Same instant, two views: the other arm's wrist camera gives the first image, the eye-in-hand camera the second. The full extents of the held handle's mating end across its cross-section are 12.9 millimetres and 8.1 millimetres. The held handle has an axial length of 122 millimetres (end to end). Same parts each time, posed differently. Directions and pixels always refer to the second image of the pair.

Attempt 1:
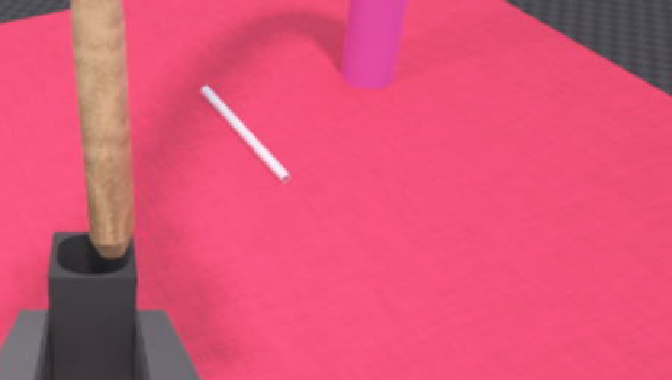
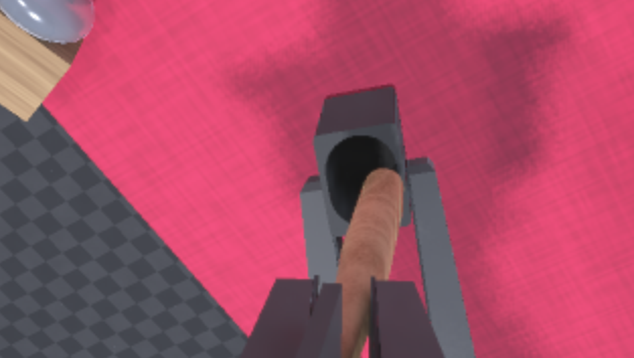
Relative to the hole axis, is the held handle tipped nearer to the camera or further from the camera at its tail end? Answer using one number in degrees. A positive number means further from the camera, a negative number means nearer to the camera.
+1
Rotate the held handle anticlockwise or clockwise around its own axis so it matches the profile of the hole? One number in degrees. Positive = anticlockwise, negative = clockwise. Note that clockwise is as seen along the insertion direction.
+11
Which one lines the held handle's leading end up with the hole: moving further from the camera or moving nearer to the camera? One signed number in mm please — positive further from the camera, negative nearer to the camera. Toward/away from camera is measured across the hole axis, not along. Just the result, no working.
-2
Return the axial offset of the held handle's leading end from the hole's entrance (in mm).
2 mm

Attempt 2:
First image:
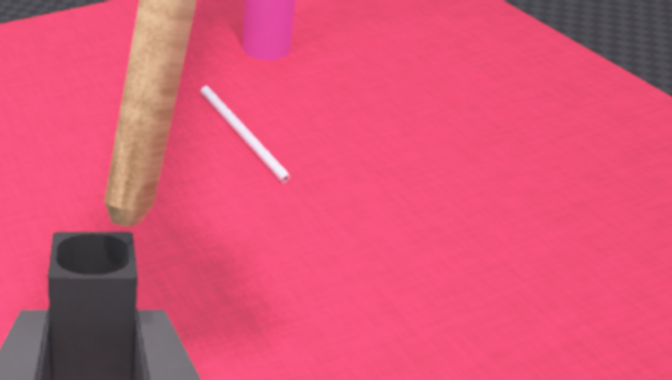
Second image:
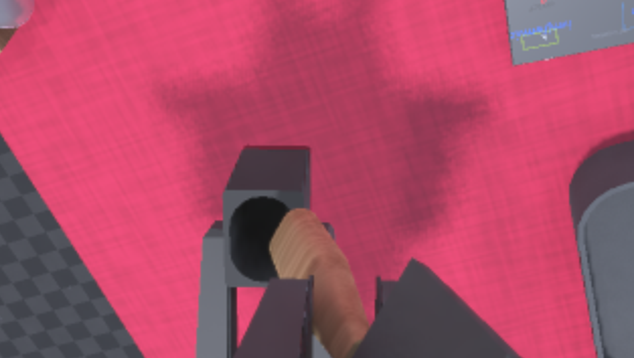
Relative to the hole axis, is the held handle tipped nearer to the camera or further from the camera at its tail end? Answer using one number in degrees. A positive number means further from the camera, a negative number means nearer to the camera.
-9
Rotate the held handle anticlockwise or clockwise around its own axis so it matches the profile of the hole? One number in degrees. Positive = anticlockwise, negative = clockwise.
+30
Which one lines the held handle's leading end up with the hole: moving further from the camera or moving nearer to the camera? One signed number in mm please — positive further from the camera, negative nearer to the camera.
+5
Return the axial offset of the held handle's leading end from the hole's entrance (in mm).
6 mm

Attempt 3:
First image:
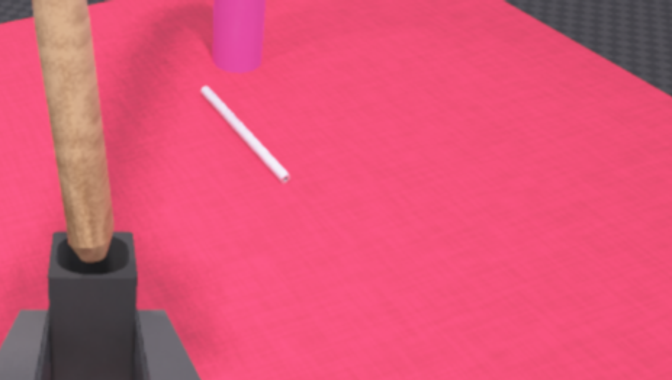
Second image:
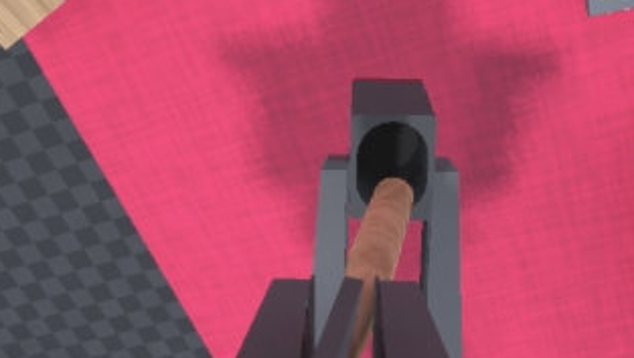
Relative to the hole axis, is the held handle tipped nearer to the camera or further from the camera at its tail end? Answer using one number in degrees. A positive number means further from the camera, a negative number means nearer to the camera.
-2
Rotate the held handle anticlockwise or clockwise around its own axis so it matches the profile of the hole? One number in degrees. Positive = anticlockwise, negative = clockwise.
+9
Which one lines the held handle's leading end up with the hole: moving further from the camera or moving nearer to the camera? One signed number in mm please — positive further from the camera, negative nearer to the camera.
-6
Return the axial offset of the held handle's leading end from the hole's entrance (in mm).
3 mm
